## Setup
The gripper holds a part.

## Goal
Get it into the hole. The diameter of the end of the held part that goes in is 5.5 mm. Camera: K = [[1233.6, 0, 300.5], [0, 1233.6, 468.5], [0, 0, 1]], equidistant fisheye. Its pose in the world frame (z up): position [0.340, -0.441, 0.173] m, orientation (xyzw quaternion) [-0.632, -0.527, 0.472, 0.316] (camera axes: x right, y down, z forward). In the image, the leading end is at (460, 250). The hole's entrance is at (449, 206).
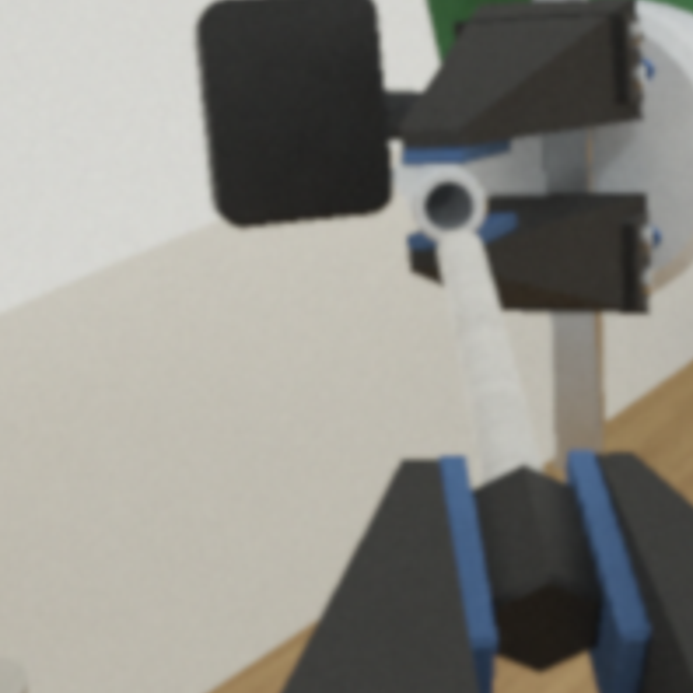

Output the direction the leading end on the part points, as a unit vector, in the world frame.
[-0.98, 0.07, 0.18]
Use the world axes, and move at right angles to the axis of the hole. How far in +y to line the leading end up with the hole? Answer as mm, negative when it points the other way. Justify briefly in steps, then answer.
Move right ≈ -0.5 mm, along [0.04, 0.96, -0.26]
Move down in the image ≈ -4.3 mm, along [0.07, -0.26, -0.96]
y: -0.5 × 0.96 + -4.3 × -0.26 = 0.6 mm
So: 0.6
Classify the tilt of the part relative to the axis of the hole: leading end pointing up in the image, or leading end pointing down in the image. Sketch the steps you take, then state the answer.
Leading end at (460, 250)
50 mm back along its center line: (512, 477)
If it were straight, that would be at (514, 329)
The difference has a component of 152.9 px down in the image
At about 11.52 px/mm, that's 152.9 / 11.52 = 13.3 mm
Its rear end leans asin(13.3 / 50) = 15° that way, so its leading end points up in the image
So: Up
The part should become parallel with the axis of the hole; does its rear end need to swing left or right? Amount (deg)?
Left, 1°
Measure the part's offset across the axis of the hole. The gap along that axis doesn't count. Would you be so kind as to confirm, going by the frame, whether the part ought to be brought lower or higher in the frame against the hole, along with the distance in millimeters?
Higher, 4.3 mm
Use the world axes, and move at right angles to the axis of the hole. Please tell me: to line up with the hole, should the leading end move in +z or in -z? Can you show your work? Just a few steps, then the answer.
Move right ≈ -0.5 mm, along [0.04, 0.96, -0.26]
Move down in the image ≈ -4.3 mm, along [0.07, -0.26, -0.96]
z: -0.5 × -0.26 + -4.3 × -0.96 = 4.3 mm
So: +z
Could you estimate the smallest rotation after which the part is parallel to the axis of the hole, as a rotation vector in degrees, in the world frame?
[0, -15, 3]
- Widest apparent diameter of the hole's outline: 51 px
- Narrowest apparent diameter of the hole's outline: 50 px
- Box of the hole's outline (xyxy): [423, 181, 474, 231]
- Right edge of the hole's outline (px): (474, 206)
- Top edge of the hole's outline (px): (449, 181)
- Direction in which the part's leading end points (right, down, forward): [0.02, -0.54, 0.84]
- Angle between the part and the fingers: 0°
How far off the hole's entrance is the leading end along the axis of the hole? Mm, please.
Unclear when looking along the axis: about 0 to 16 mm. A side view would settle it.
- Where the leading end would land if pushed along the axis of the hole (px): (452, 238)
